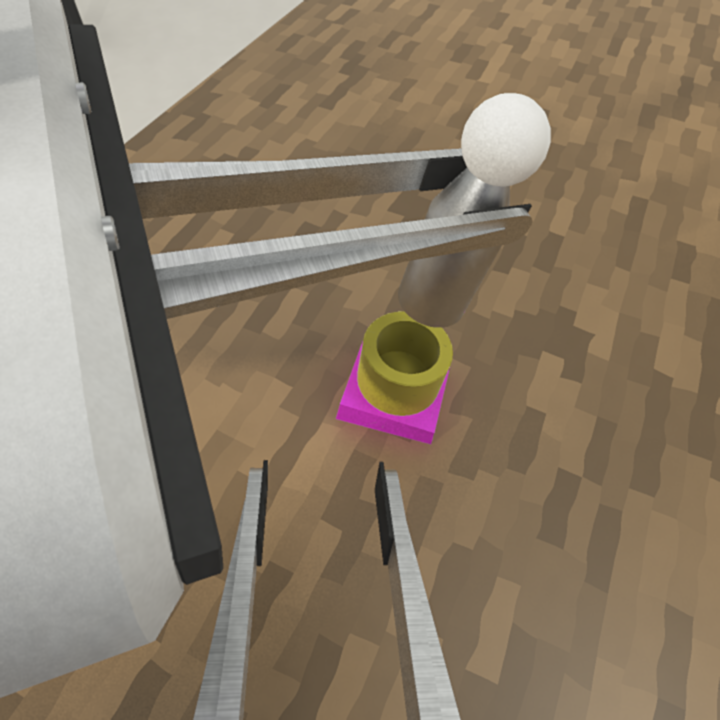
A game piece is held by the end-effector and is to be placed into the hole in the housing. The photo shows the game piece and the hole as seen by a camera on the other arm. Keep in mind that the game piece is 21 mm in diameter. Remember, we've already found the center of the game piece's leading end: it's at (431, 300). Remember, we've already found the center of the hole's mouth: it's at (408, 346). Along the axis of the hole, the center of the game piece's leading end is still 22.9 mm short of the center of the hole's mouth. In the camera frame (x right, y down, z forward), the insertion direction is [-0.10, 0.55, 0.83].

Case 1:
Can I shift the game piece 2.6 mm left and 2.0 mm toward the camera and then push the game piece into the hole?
No. Tilt the game piece's rear end 5° left, pivoting on its leading end. Then make that move, and slide it straight in.
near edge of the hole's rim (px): (400, 372)
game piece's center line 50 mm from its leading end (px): (496, 160)
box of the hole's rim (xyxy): [376, 320, 440, 373]
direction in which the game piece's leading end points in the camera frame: [-0.19, 0.55, 0.82]
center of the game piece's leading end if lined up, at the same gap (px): (421, 303)
